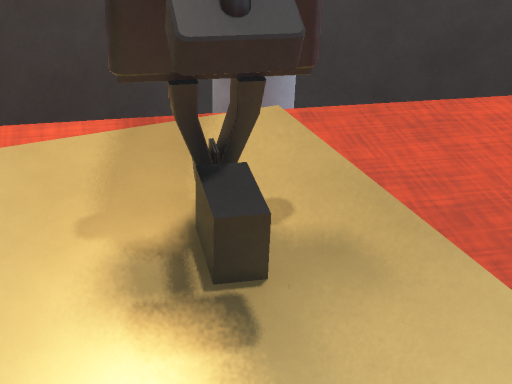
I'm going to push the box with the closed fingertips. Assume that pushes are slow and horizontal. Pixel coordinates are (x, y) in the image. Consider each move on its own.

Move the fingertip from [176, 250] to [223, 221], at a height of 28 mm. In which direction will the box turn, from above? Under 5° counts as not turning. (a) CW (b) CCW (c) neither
b

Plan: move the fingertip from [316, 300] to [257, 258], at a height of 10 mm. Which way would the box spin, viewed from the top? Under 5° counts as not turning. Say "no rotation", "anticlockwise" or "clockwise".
no rotation

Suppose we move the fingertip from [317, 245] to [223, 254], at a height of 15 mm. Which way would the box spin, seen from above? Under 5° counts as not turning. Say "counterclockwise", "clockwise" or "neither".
clockwise

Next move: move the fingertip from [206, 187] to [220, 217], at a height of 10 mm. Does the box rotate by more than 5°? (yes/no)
no

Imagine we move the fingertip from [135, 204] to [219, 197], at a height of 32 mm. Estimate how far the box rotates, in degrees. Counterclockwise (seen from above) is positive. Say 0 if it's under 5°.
-15
